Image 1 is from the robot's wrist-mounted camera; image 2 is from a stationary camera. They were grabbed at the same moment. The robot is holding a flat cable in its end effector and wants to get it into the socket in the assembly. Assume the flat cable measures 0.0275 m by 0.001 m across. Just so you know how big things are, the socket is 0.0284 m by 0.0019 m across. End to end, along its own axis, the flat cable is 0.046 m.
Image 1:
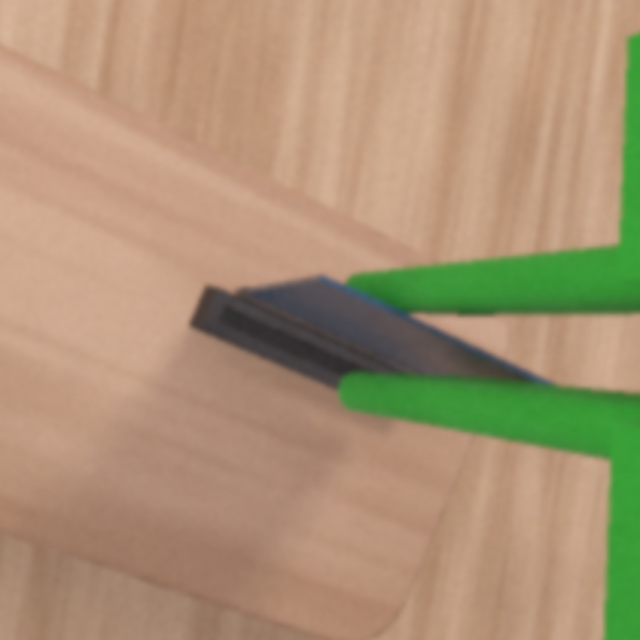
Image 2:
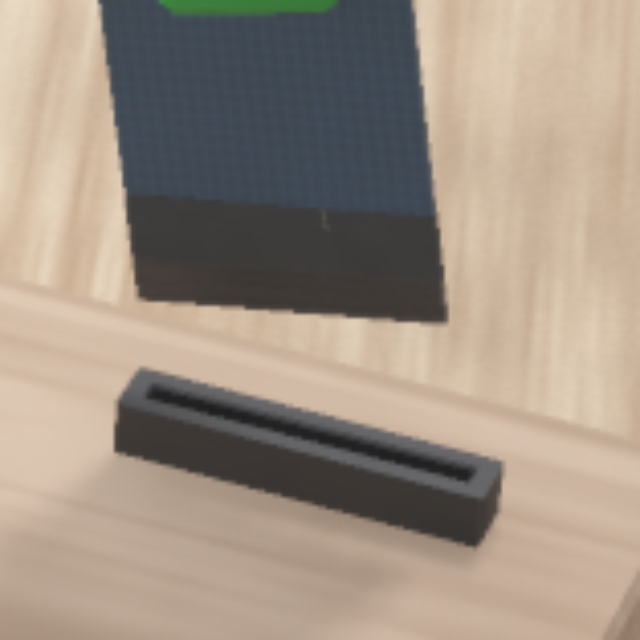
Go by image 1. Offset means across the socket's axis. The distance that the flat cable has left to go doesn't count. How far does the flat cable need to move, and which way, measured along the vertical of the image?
2.8 mm toward the bottom

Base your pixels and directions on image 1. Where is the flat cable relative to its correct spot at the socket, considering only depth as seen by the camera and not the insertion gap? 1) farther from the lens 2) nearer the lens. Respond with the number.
2

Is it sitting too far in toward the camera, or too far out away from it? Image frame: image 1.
Too far in toward the camera

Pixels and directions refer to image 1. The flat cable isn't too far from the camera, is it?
No, it isn't.

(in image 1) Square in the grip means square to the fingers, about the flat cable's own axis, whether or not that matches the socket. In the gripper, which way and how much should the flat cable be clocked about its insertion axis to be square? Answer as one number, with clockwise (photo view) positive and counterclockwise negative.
-21.7°

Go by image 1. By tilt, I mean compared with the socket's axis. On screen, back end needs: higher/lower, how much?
Lower, 3.2°

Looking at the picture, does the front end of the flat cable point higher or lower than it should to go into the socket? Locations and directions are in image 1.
lower

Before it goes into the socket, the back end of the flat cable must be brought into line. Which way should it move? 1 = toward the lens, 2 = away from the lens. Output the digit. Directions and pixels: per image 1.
2
